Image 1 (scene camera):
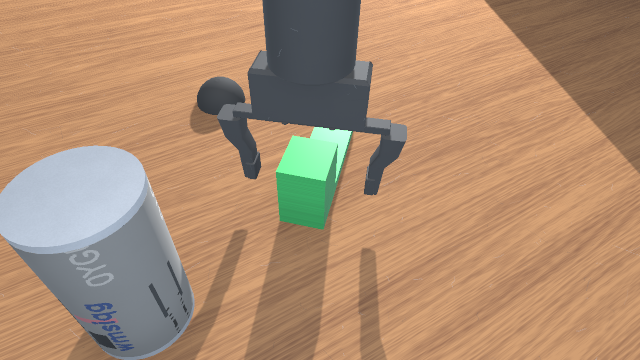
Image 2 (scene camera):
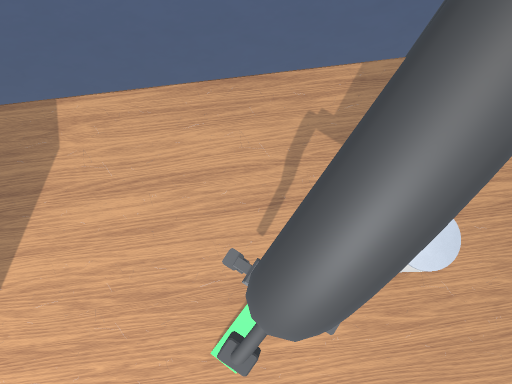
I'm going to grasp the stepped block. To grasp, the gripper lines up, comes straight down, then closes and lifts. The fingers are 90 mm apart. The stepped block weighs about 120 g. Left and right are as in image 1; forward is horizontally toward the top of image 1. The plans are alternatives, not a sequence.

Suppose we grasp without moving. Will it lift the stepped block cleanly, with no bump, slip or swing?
Yes

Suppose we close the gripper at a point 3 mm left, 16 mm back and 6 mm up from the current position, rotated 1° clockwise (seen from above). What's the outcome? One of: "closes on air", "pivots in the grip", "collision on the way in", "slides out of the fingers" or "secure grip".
secure grip

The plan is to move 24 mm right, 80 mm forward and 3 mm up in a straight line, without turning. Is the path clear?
Yes.

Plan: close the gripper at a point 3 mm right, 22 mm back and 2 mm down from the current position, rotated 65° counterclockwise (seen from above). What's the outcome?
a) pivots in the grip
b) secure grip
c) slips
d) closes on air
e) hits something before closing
b

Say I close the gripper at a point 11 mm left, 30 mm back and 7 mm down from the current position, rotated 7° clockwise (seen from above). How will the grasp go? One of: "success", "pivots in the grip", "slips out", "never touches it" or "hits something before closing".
success

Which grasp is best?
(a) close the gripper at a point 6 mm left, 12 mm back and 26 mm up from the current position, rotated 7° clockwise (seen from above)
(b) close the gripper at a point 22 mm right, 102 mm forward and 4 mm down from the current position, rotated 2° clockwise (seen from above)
(a)

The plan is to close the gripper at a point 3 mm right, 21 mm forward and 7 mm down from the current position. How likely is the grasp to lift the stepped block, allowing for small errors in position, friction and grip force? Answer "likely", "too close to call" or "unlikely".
too close to call

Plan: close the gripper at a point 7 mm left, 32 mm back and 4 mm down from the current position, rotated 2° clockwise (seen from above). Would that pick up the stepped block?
Yes
